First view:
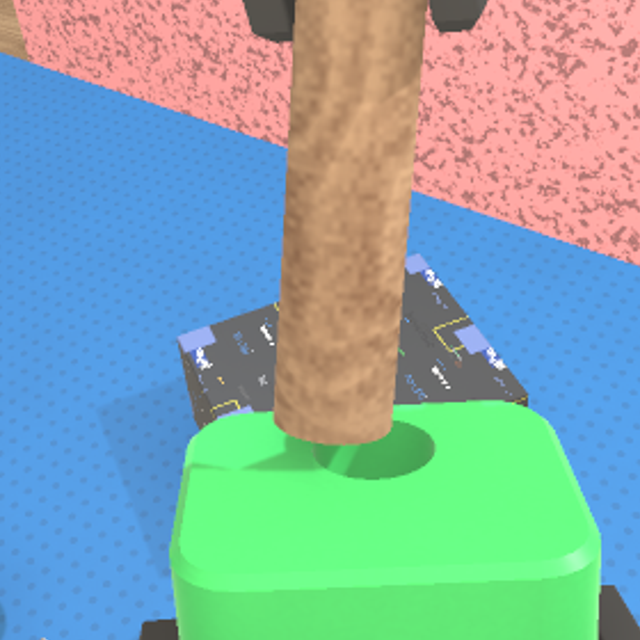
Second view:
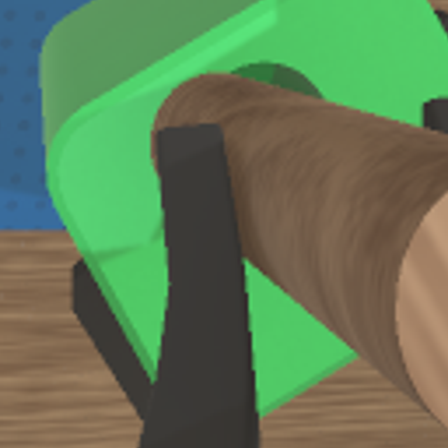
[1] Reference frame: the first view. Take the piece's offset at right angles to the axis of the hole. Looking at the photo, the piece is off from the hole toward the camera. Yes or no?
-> No
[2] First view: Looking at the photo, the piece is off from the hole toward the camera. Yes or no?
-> No
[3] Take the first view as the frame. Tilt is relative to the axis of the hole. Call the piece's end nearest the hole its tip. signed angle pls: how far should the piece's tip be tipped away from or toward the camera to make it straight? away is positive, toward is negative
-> +6°
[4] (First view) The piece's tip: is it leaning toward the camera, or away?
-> toward
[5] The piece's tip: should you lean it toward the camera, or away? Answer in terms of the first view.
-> away
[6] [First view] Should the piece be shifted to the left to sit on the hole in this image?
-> No
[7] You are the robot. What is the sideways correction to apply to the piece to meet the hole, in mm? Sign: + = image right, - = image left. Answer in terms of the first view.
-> +4 mm
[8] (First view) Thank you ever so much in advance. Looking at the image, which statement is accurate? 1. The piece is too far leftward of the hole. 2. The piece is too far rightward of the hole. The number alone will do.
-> 1
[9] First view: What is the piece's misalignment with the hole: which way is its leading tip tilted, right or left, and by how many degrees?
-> Left, 7 degrees
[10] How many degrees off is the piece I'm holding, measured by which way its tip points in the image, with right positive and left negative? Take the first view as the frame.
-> -7°
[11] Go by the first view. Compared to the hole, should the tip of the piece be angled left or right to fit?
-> Right.
